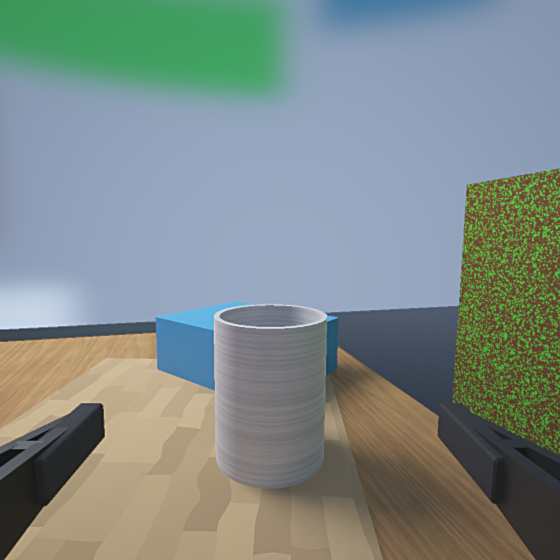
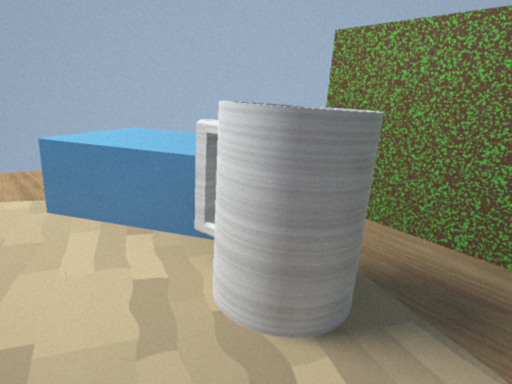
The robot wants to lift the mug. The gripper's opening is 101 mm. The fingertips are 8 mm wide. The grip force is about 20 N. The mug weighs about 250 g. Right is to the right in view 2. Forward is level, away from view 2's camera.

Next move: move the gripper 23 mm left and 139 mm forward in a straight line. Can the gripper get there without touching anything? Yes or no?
No
